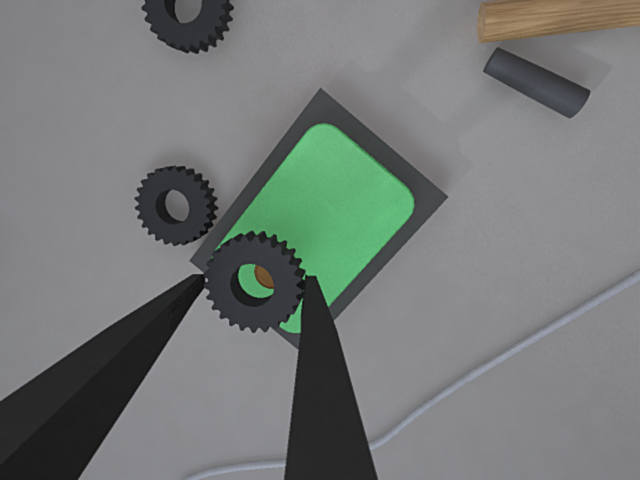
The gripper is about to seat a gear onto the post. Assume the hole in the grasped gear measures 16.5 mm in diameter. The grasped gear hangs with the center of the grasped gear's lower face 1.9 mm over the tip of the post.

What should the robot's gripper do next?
Shift the gear 3.9 mm to the right and 1.0 mm toward the top of the picture. Then slide it straight on.

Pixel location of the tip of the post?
(269, 273)

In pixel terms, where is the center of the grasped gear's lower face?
(259, 277)

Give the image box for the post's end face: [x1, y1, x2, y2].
[257, 261, 282, 286]

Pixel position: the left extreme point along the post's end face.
(257, 273)

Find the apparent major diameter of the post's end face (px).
27

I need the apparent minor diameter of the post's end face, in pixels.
24

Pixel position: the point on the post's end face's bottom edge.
(270, 286)

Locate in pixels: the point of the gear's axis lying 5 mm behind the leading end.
(255, 281)

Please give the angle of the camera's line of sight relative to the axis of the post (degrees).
23

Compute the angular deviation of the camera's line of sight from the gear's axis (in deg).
24

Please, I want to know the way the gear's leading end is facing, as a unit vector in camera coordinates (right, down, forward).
[0.13, -0.22, 0.97]

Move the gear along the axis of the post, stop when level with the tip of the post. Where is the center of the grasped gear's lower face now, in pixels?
(260, 276)
